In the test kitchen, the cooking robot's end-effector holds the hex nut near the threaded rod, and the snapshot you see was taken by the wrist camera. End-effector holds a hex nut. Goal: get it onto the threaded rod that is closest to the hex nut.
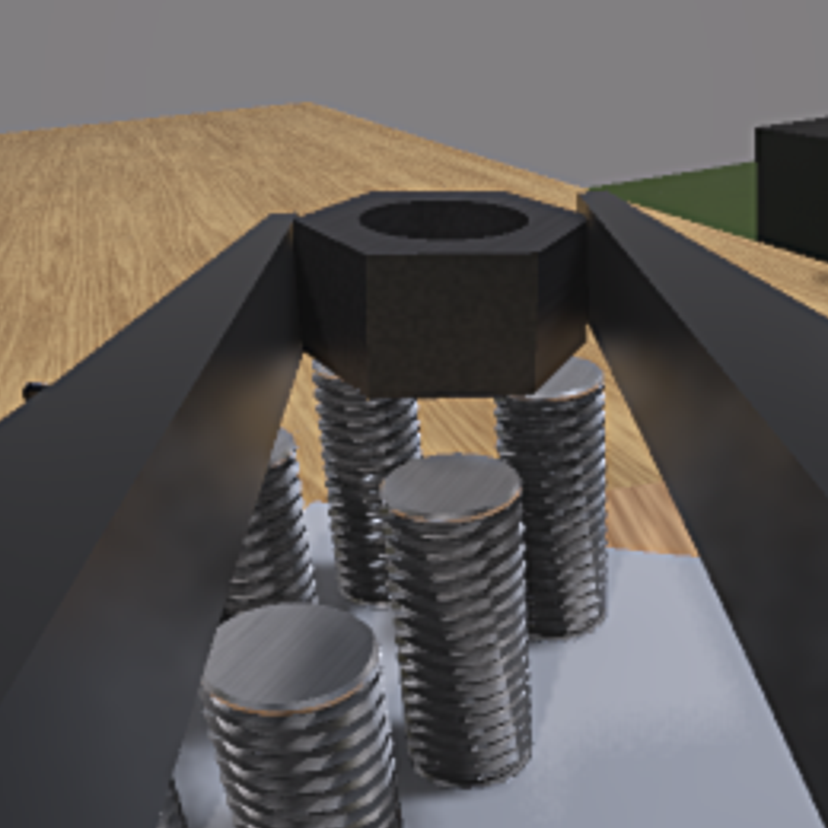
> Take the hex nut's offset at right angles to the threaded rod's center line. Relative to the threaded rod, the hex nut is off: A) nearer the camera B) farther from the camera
A
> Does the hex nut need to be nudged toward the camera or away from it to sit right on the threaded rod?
Away from it
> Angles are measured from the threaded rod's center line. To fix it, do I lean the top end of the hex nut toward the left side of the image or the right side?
Left side
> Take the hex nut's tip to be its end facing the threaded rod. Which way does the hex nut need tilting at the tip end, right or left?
Right
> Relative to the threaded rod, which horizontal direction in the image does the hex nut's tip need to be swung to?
Right
